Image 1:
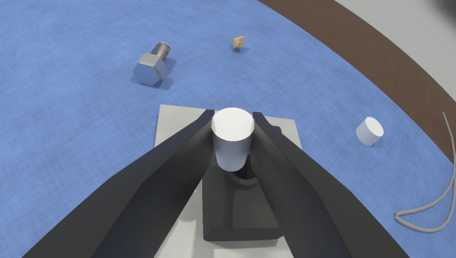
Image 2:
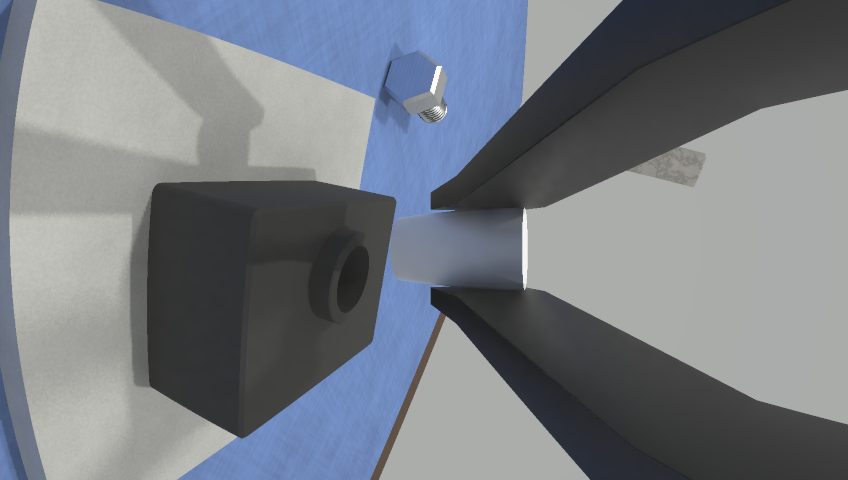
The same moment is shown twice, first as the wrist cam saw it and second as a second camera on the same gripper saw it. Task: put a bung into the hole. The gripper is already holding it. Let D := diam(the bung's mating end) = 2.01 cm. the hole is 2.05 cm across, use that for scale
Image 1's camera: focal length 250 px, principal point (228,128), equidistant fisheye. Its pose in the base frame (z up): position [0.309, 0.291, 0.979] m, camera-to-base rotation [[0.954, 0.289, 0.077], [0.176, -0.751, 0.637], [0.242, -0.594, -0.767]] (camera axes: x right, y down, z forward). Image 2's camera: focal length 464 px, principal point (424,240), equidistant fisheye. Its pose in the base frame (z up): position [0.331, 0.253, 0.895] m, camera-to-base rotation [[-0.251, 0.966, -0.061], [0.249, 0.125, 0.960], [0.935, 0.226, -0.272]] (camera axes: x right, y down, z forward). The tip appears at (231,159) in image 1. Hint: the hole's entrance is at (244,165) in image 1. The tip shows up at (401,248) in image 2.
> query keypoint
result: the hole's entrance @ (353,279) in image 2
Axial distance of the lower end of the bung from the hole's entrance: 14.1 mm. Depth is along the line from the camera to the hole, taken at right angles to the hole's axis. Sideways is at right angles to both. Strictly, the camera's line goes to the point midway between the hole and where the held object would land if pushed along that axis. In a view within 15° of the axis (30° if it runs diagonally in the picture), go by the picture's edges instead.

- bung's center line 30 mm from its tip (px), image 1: (232,127)
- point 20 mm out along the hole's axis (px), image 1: (254,149)
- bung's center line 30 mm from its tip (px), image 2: (513,248)
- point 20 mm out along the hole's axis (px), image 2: (417,297)
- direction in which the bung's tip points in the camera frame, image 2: [-0.96, 0.01, 0.28]
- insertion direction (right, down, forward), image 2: [-0.94, -0.23, 0.27]
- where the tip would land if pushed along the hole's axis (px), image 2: (354,237)
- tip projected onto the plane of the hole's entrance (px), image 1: (225,170)
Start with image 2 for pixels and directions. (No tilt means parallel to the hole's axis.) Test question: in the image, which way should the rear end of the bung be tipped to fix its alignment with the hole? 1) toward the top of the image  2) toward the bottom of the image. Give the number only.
2
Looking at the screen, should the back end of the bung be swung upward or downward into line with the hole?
downward
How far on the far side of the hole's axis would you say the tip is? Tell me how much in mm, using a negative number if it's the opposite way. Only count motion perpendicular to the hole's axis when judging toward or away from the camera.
-7.3
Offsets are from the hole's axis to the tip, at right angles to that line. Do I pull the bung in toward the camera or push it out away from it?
Push it out away from the camera, 7.3 mm.
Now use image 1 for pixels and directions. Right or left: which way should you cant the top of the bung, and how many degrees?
Right, 12.2 degrees
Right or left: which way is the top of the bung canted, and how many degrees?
Left, 12.2 degrees
